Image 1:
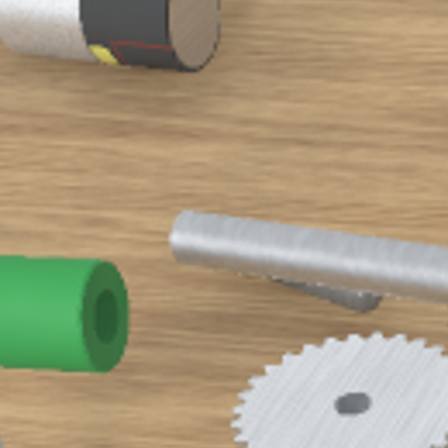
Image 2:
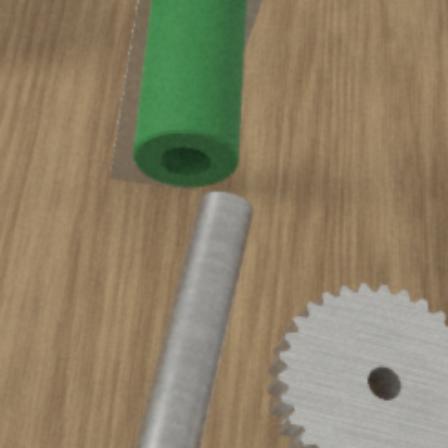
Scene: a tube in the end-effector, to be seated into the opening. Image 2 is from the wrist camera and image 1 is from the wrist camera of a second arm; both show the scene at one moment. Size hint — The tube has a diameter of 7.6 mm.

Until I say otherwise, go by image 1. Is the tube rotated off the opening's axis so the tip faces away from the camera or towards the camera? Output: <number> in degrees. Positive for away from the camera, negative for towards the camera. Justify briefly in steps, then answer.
If it were straight, the tube would be seen about 66° from end-on
It's seen about 59° from end-on
Its back end leans 66 - 59 = 7° towards the camera, so its tip points away from the camera
Answer: 7

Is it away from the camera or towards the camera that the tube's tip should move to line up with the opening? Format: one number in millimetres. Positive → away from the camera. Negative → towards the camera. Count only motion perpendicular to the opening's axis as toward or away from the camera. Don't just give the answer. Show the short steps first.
Image 1: tip at (185,237), opening at (106,317)
Image 2: tip at (225,207), opening at (185,161)
Let g be the gap along the axis, d the offset away from image 1's camera, and s the offset downward in image 1
s ≈ -11.8 mm
In image 1 it looks 10.8 mm out along the axis: 0.9 g + 0.44 d + 0.01 s = 10.8
In image 2 it looks 6.0 mm across the axis (right is positive): 0.75 d - 0.66 s = 6.0
Solving: g = 13.3 mm, d = -2.4 mm
Answer: 2.4

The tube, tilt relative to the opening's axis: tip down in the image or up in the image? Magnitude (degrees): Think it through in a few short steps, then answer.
Tip at (185,237)
30 mm back along its center line: (373,265)
If it were straight, that would be at (385,246)
The difference has a component of 20.0 px down in the image
At about 7.37 px/mm, that's 20.0 / 7.37 = 2.7 mm
Its back end leans asin(2.7 / 30) = 5° that way, so its tip points up in the image
Answer: Up, 5°

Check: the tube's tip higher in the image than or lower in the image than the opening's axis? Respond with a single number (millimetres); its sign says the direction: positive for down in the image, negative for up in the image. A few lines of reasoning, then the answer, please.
Tip at (185,237), opening at (106,317)
Gap along the axis ≈ 13.3 mm
Pushed straight in, it lands at (99,233)
Its miss has a component of 83.1 px up in the image
Scale that way ≈ 7.01 px/mm
Offset = 83.1 / 7.01 = 11.9 mm
Answer: -11.9
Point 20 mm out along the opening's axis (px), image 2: (175,278)
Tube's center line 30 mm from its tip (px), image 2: (174,417)
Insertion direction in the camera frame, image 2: [0.11, -0.89, 0.45]
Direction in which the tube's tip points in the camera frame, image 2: [0.26, -0.86, 0.45]
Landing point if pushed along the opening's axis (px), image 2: (230,126)

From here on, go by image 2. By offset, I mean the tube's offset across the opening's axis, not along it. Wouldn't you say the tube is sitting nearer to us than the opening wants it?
Yes

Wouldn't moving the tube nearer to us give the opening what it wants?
No
